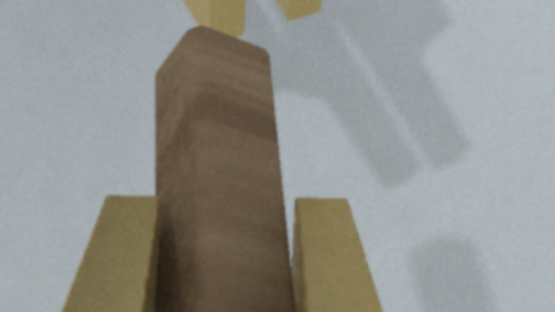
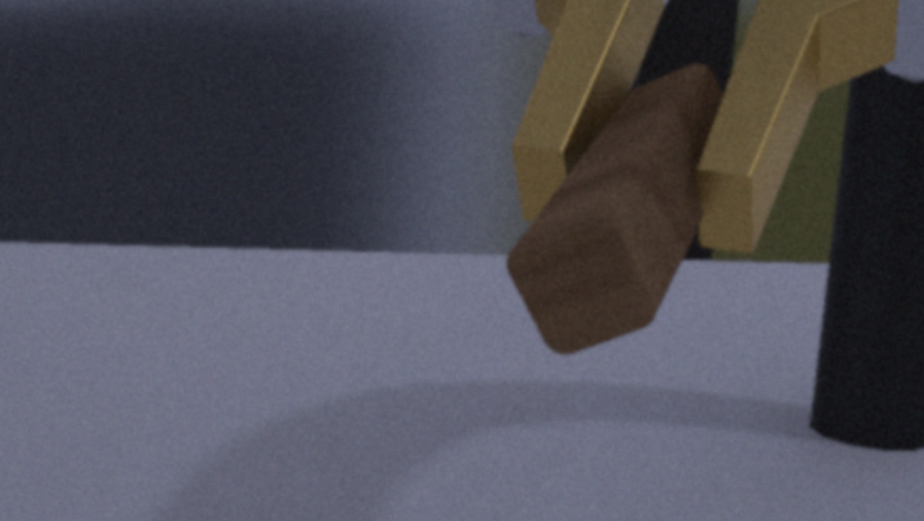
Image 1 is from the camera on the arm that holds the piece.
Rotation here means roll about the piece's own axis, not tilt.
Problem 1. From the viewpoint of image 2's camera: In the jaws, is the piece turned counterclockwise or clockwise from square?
Counterclockwise
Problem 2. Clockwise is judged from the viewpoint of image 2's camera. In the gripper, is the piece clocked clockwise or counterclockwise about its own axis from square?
Counterclockwise
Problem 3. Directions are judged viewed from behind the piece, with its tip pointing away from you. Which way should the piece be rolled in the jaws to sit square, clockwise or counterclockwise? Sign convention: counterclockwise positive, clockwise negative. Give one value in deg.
+29
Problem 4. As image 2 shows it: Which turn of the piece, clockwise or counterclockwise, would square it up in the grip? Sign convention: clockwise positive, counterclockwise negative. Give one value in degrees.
+29
